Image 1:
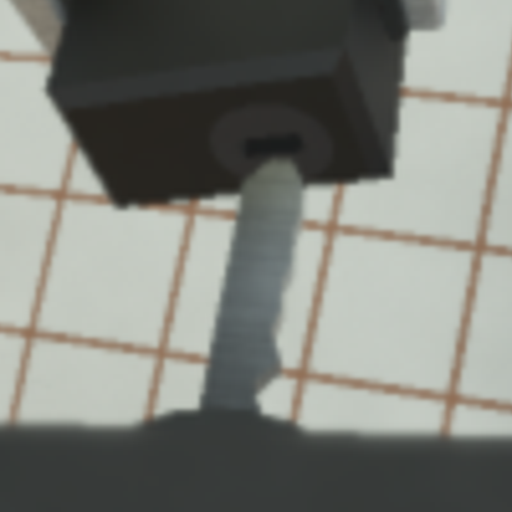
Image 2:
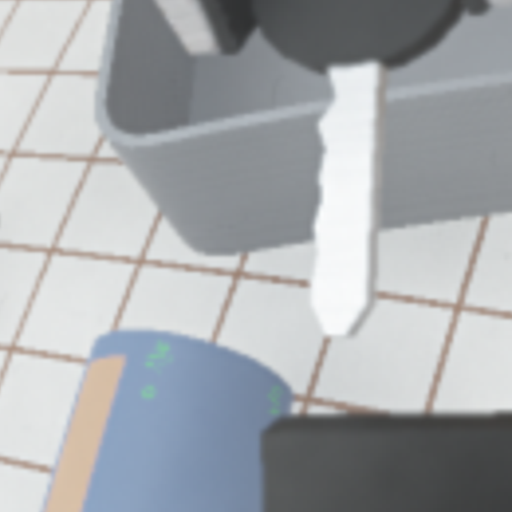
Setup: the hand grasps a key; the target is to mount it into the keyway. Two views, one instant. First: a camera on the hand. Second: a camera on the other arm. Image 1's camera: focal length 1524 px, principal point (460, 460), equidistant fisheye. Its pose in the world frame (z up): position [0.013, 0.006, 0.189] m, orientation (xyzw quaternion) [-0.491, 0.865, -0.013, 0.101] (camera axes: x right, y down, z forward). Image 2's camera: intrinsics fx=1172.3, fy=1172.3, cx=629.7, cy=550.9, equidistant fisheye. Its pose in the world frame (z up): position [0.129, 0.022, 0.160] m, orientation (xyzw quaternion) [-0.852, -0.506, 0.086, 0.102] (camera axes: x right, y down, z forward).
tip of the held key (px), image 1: (281, 169)
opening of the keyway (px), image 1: (271, 145)
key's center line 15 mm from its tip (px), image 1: (257, 302)
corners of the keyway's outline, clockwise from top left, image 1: (236, 140), (298, 132), (306, 150), (244, 158)
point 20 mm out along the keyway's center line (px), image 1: (245, 311)
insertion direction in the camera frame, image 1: [0.05, -0.87, 0.49]
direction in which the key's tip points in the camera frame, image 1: [0.08, -0.87, 0.48]
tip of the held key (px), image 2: (341, 335)
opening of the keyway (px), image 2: (387, 412)
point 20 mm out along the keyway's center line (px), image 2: (387, 217)
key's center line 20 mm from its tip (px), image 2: (350, 136)
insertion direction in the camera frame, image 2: [0.00, 0.99, 0.13]
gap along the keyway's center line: 7.7 mm
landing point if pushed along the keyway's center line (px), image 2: (341, 413)
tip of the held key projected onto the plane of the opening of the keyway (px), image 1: (291, 108)
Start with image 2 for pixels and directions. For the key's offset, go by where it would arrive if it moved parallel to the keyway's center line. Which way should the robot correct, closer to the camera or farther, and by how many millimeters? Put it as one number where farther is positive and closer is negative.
+4.0 mm
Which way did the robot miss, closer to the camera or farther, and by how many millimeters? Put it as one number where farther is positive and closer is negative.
-4.0 mm
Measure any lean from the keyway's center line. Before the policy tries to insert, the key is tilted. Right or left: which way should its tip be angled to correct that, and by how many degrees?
Right, 2 degrees
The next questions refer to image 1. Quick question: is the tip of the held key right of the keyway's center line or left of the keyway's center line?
right
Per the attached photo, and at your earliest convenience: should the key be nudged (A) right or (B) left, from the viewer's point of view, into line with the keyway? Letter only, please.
B
